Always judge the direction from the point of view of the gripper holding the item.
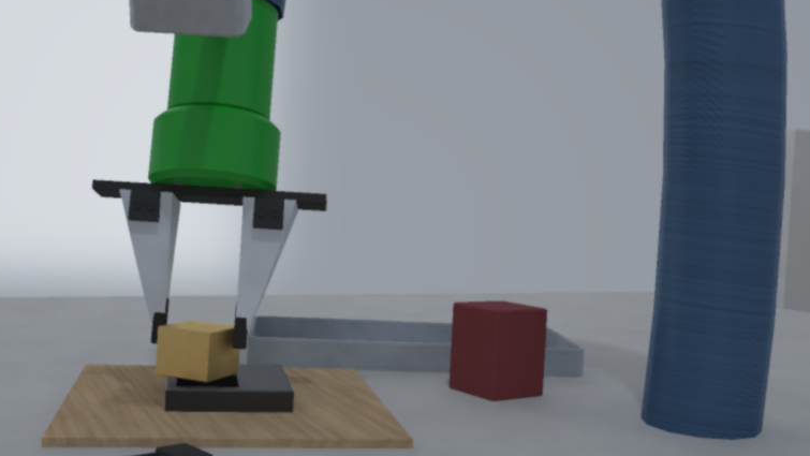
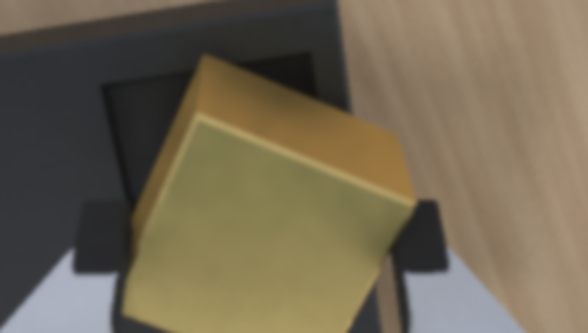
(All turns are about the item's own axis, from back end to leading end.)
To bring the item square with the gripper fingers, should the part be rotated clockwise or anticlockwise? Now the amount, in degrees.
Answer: anticlockwise, 24°

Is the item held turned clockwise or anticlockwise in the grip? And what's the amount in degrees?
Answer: clockwise, 24°
